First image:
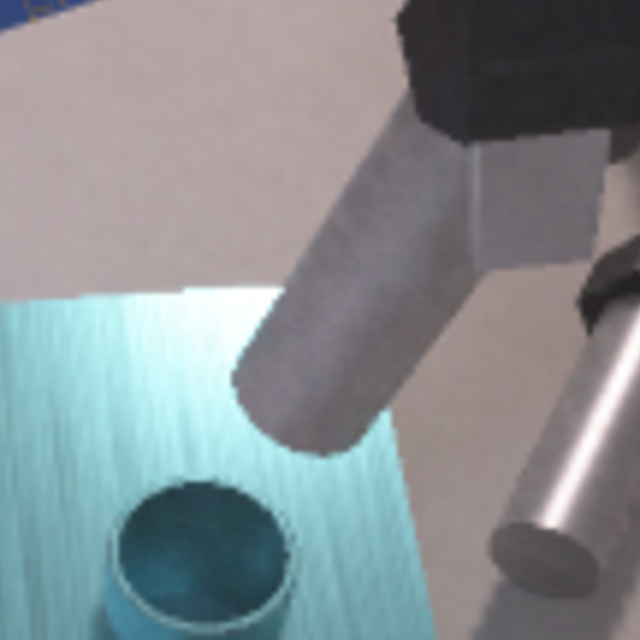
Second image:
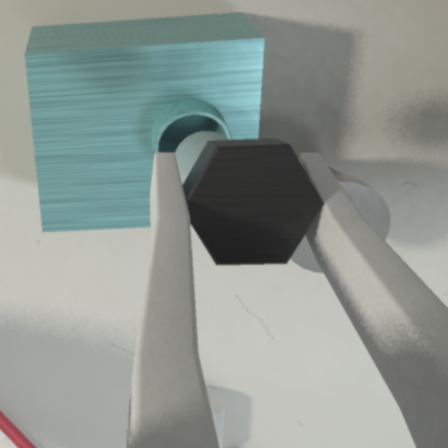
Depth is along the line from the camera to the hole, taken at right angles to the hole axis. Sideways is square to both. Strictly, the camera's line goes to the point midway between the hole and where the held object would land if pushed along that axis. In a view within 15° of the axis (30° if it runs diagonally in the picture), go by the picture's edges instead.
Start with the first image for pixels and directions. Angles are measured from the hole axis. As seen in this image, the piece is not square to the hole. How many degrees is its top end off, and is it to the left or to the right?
16 degrees, to the right
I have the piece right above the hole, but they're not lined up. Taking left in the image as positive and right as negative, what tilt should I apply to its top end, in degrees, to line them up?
16°
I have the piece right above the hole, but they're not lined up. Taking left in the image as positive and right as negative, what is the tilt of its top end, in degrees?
-16°
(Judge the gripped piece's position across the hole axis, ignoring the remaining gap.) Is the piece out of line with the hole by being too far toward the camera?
No
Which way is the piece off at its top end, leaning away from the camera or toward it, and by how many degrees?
Away from the camera, 5°
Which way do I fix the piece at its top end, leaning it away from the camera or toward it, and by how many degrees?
Toward the camera, 5°
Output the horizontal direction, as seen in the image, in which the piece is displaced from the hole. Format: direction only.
right
